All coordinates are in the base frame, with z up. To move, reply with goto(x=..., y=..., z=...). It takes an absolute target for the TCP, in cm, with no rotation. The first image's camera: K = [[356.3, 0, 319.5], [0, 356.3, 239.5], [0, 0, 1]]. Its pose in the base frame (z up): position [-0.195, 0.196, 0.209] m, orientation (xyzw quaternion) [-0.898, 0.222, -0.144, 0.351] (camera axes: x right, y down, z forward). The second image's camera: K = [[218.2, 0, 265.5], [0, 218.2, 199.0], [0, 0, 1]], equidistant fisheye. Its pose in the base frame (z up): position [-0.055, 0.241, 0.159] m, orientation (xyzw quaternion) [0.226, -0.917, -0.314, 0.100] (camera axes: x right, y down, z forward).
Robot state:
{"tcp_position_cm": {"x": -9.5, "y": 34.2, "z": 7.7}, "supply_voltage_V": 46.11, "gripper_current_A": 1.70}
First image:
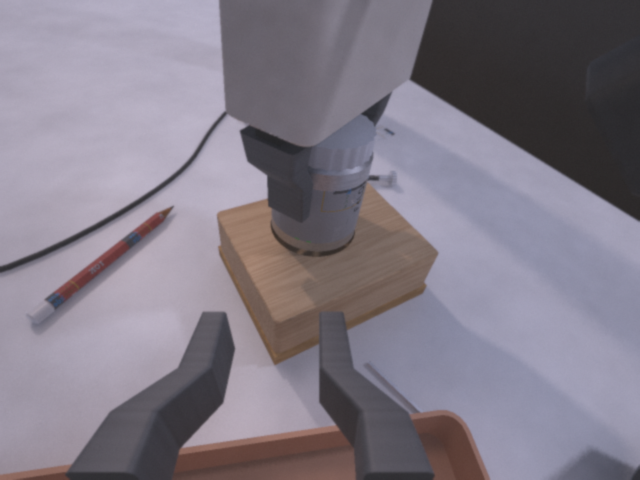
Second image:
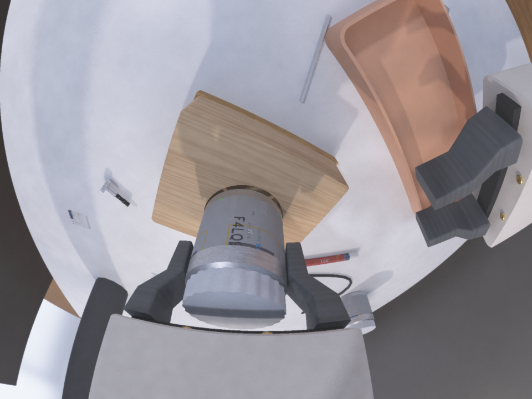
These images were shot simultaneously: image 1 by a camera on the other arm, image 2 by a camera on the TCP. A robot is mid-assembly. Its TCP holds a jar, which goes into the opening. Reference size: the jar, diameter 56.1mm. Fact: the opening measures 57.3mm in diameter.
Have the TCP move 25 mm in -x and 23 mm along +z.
goto(x=-12.0, y=34.2, z=10.0)
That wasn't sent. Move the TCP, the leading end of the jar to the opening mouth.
goto(x=-9.5, y=34.2, z=7.6)
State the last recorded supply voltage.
46.11 V
